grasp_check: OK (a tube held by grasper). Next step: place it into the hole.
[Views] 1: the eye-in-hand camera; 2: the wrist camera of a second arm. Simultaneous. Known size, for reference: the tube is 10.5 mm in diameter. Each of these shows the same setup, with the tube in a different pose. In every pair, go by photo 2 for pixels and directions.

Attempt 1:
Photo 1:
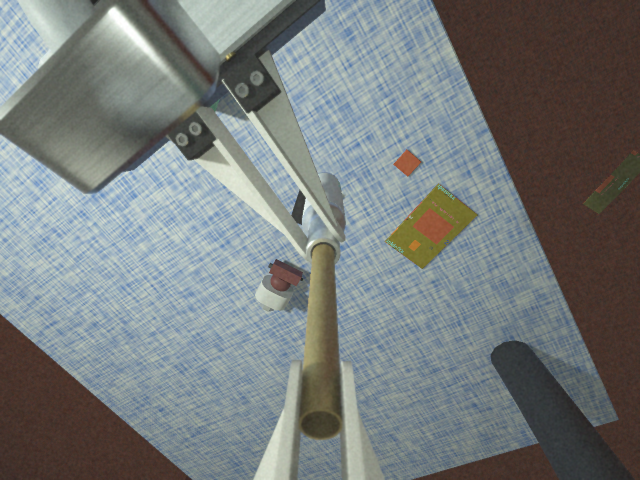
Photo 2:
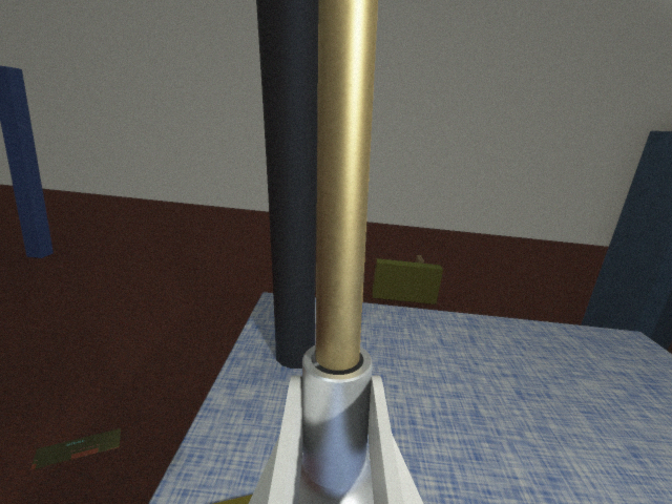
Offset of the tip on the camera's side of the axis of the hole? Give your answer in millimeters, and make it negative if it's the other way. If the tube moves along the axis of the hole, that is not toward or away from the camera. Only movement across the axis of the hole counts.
0.0
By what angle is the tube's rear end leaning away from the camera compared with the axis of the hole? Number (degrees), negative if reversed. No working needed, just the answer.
0.0
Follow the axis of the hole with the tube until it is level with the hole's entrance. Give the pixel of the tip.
(337, 358)

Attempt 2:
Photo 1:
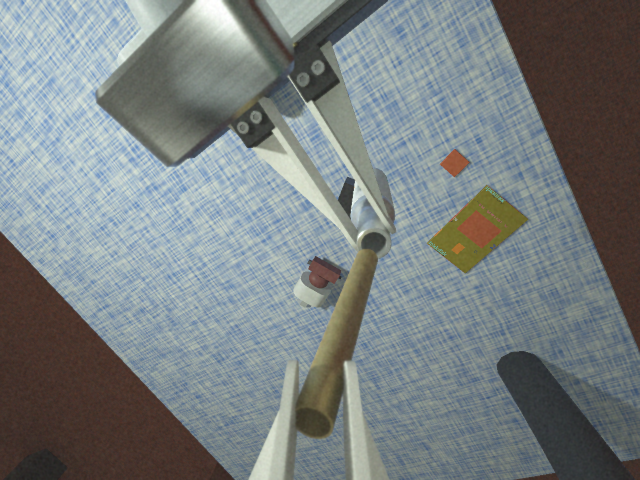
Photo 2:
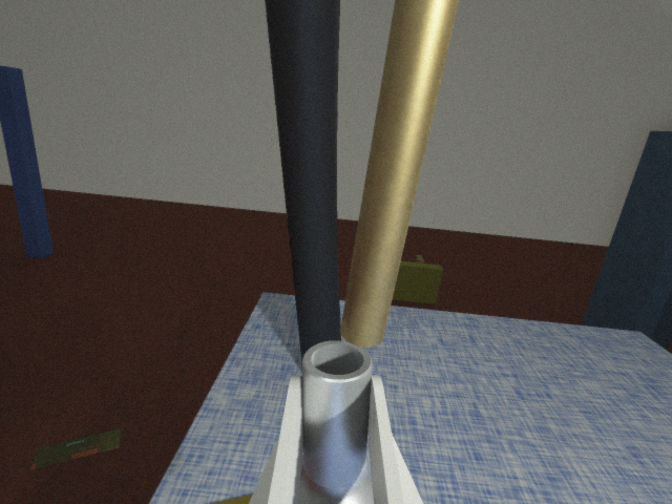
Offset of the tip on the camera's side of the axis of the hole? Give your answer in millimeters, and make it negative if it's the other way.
-3.1
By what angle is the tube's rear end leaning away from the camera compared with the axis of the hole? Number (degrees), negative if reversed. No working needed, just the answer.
-4.7
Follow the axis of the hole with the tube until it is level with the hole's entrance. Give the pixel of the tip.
(360, 352)

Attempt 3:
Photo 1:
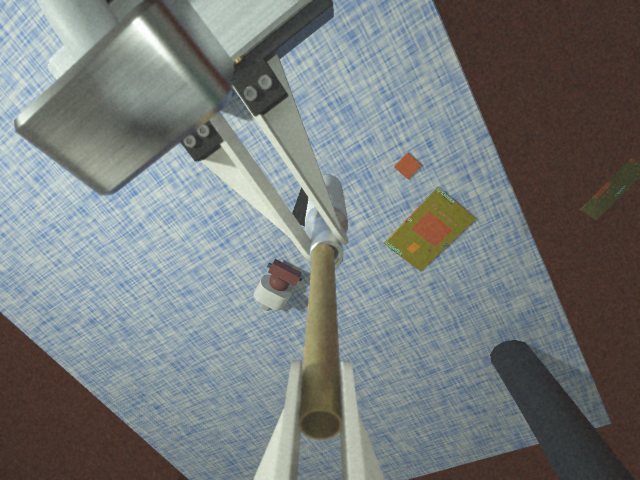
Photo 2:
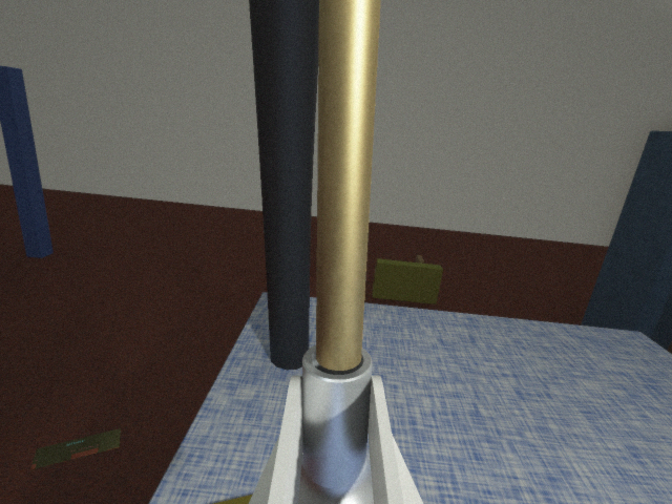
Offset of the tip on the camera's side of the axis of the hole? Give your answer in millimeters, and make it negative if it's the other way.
+2.6
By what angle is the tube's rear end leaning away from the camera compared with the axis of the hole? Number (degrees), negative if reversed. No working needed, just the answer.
0.0
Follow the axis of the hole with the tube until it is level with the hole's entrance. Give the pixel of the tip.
(338, 365)

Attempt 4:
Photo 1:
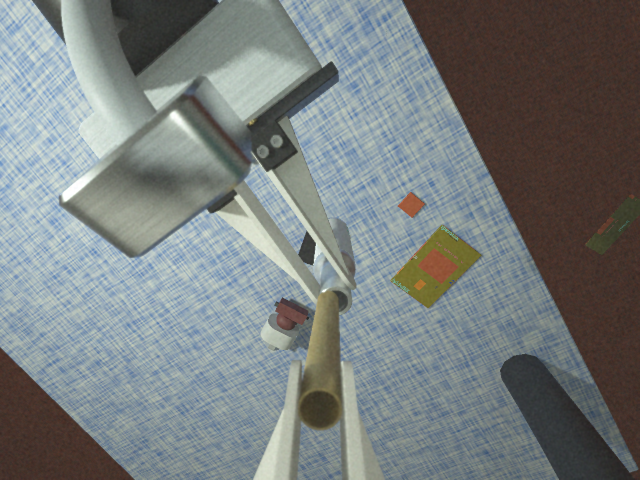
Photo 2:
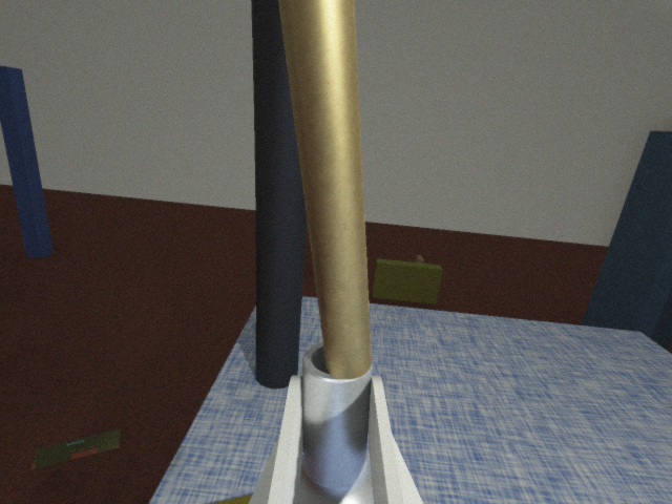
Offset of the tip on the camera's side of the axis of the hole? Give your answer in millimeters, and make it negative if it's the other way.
+2.9
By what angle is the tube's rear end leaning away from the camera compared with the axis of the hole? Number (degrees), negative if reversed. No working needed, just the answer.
-11.0
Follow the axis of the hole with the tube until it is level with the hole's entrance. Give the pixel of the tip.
(348, 366)

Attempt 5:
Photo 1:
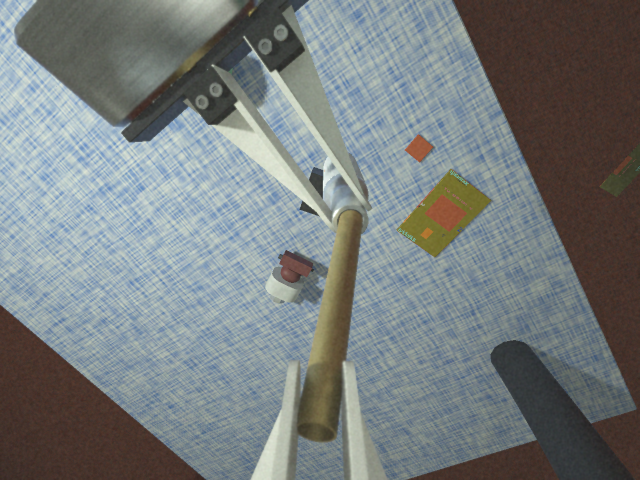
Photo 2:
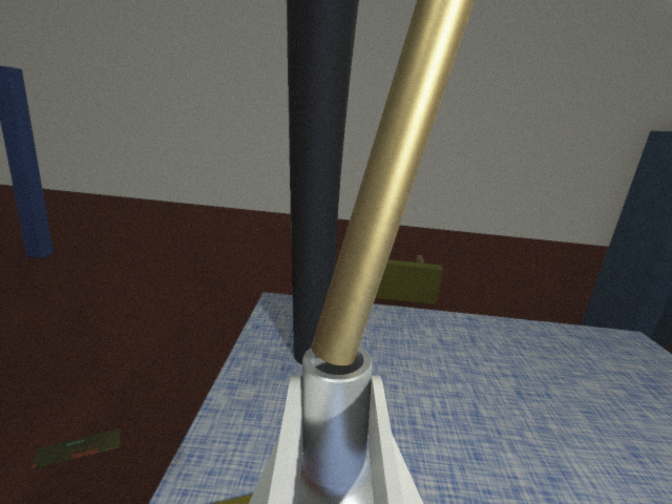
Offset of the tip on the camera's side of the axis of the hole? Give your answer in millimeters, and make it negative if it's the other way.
+1.4
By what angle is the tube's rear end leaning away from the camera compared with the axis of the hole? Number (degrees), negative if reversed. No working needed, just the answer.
+6.4
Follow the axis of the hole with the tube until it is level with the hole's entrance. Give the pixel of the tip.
(332, 361)
